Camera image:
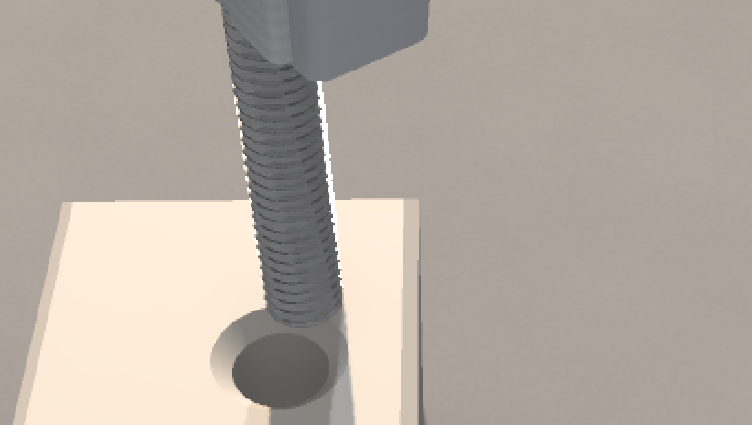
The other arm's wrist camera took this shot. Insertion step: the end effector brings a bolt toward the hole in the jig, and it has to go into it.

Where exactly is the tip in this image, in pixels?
(304, 301)
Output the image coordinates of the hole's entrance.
(279, 356)
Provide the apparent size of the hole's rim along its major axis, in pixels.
98 px
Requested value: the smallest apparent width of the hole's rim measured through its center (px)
73 px
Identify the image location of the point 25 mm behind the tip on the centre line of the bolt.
(280, 106)
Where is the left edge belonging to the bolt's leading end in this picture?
(266, 305)
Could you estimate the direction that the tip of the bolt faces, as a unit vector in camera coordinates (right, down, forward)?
[0.02, 0.74, 0.68]
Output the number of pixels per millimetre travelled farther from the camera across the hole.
7.8
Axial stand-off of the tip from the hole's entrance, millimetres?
0 mm
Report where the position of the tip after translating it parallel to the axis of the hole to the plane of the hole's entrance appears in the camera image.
(304, 302)
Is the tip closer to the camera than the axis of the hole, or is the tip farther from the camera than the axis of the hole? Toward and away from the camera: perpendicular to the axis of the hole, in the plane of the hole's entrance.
farther
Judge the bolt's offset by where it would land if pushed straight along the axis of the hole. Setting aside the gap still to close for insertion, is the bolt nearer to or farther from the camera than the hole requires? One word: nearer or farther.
farther
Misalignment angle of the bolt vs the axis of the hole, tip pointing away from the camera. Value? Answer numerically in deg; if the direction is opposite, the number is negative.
-1
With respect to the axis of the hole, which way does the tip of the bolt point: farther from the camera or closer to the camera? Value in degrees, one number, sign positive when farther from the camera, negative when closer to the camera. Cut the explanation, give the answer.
-1
